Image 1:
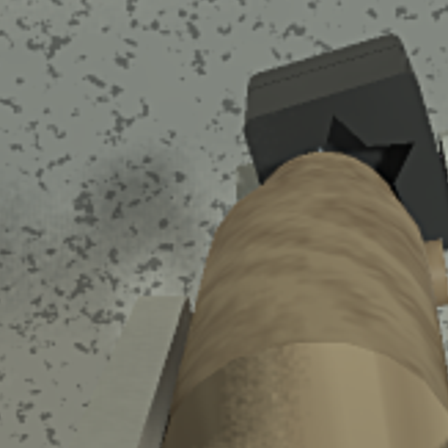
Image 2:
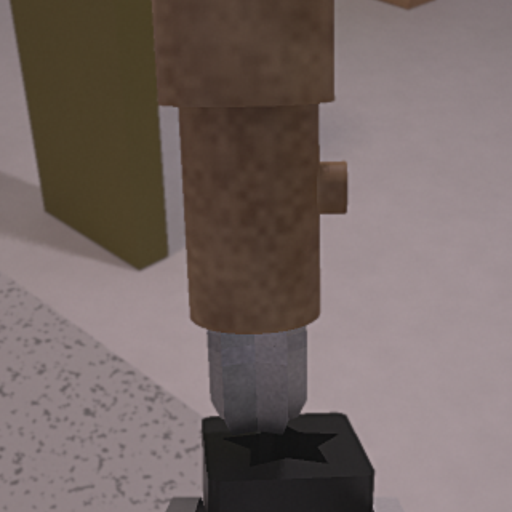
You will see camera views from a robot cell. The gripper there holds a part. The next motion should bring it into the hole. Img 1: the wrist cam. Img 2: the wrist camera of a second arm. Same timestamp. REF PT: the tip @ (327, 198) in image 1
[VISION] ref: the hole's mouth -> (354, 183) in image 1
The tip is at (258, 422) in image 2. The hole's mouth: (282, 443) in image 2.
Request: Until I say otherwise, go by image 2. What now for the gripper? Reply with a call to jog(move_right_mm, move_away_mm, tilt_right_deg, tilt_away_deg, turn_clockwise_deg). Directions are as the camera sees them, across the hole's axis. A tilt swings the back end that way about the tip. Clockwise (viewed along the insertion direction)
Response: jog(3.0, 0.2, 2, 0, -8)
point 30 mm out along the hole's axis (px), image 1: (369, 274)
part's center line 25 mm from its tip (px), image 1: (326, 277)
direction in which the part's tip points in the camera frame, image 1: [0.00, -0.20, 0.98]
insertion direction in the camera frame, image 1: [-0.03, -0.20, 0.98]
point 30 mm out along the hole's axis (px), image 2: (286, 199)
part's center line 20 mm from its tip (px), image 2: (253, 260)
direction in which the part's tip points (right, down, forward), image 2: [0.02, 0.94, 0.34]
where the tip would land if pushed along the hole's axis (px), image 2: (258, 444)
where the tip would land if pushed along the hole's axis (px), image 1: (327, 190)
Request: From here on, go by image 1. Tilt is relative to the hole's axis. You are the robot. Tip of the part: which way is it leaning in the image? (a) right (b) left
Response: a
